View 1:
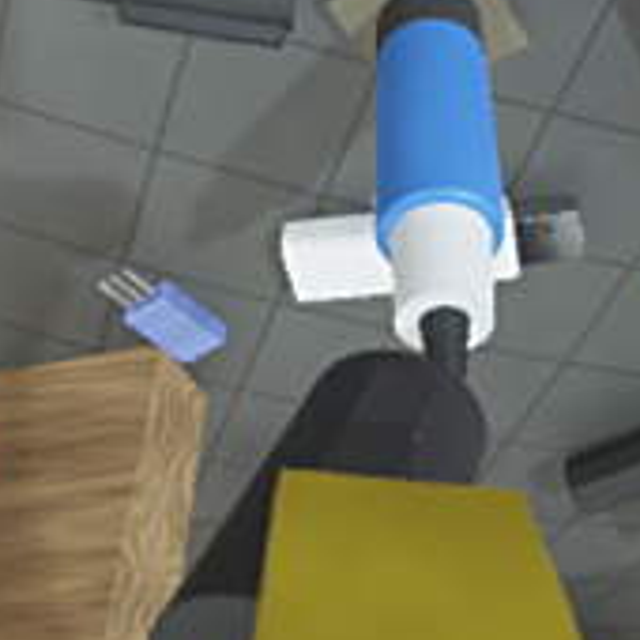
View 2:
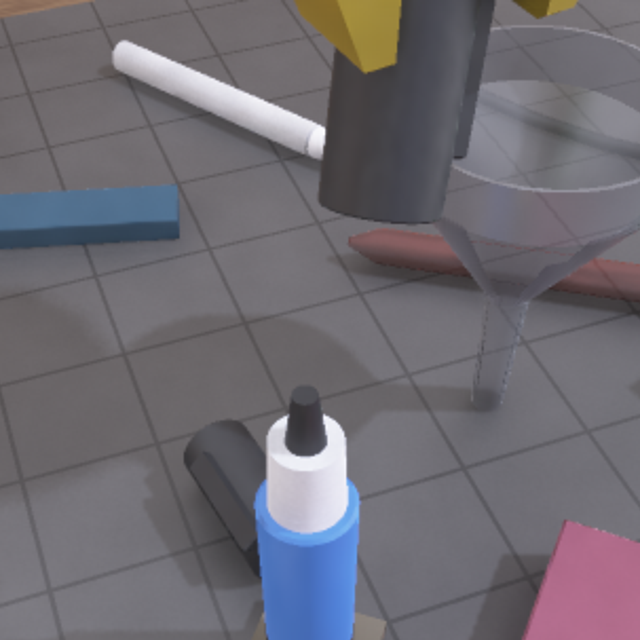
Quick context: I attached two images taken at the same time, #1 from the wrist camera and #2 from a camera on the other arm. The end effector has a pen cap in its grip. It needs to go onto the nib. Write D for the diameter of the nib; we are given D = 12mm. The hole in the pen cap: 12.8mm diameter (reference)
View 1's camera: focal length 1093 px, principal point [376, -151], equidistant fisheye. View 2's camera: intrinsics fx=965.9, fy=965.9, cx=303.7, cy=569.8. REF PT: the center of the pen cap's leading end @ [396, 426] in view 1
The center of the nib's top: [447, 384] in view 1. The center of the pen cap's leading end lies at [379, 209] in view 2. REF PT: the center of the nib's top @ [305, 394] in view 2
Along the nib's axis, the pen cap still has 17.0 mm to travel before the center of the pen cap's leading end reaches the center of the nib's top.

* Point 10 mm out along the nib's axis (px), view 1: [451, 462]
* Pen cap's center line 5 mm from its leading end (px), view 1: [381, 458]
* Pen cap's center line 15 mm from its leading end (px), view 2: [399, 73]
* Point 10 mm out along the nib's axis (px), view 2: [303, 336]
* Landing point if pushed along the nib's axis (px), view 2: [373, 317]
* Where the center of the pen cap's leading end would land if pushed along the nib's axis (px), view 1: [395, 281]
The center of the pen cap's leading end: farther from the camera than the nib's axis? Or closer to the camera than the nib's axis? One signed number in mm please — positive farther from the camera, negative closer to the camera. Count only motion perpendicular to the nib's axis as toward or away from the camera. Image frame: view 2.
14.9
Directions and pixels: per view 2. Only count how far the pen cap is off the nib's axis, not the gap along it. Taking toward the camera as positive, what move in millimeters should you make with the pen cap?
14.9 mm
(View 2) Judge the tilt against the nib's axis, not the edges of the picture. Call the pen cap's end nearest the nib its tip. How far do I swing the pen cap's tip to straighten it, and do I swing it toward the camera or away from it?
25°, away from the camera
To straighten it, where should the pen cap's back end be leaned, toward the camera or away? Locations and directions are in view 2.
It should be leaned toward the camera.
